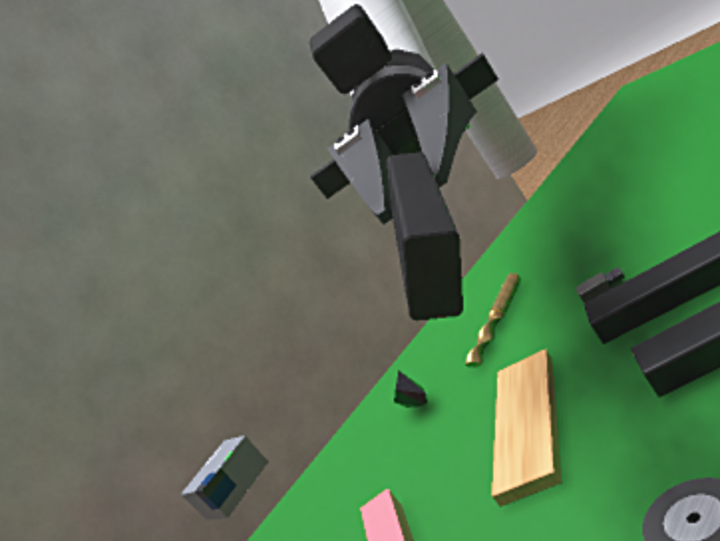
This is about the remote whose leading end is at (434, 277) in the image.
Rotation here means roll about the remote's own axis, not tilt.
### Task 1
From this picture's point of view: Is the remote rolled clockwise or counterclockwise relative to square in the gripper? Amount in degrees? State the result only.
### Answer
30 deg clockwise
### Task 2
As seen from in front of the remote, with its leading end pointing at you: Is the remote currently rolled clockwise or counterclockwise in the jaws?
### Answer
Clockwise
